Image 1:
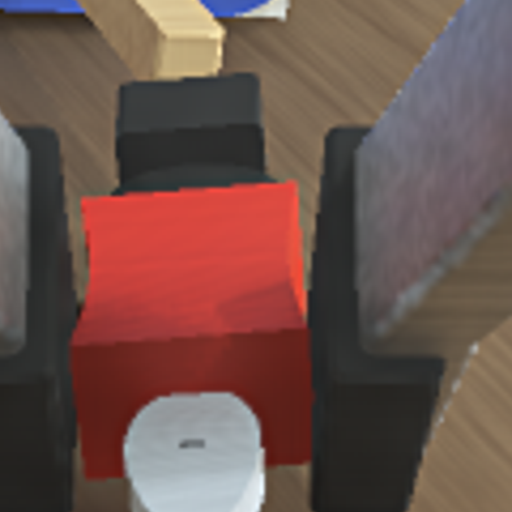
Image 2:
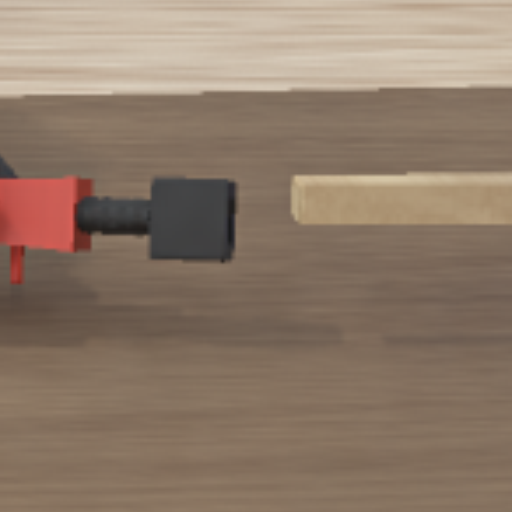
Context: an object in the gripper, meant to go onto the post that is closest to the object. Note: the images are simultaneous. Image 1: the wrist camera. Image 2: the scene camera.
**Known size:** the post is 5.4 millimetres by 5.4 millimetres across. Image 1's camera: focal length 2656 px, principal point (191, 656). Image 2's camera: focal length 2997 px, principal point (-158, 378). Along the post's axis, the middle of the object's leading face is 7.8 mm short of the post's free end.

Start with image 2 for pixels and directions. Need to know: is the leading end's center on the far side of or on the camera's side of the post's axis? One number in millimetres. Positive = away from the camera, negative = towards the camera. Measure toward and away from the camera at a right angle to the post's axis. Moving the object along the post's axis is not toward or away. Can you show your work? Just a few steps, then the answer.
Image 2: leading end at (231, 221), post at (294, 200)
Image 1: leading end at (194, 142), post at (188, 64)
Let g be the gap along the axis, d the offset away from image 2's camera, and s the offset downward in image 2
s ≈ 2.7 mm
In image 2 it looks 8.2 mm out along the axis: 0.98 g + 0.22 d = 8.2
In image 1 it looks -3.4 mm across the axis (right is positive): -0.85 d - 0.53 s = -3.4
Solving: g = 7.8 mm, d = 2.3 mm
So: 2.3

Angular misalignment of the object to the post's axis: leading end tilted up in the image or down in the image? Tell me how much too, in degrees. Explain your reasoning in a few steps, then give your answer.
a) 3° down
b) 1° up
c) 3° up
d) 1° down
Leading end at (231, 221)
20 mm back along its center line: (78, 214)
If it were straight, that would be at (78, 221)
The difference has a component of 7.1 px up in the image
At about 7.68 px/mm, that's 7.1 / 7.68 = 0.9 mm
Its tail end leans asin(0.9 / 20) = 3° that way, so its leading end points down in the image
So: a

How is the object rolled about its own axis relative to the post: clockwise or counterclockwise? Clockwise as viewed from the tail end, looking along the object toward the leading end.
counterclockwise

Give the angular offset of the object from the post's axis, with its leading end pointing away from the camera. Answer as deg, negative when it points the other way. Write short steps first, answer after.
If it were straight, the object would be seen about 78° from end-on
It's seen about 96° from end-on
Its tail end leans 96 - 78 = 18° away from the camera, so its leading end points towards the camera
So: -18
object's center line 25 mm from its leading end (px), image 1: (194, 289)
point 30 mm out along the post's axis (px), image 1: (325, 227)
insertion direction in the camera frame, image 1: [-0.31, -0.55, 0.78]
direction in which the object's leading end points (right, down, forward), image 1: [0.00, -0.56, 0.83]
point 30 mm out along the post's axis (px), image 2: (64, 201)
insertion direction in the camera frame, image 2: [1.00, -0.01, 0.07]
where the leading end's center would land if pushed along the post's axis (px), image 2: (290, 220)
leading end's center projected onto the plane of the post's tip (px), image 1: (162, 102)

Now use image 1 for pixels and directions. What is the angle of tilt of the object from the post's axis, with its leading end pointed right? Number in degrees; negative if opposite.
18

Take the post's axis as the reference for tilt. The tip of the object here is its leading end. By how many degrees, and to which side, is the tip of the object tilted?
18° to the right
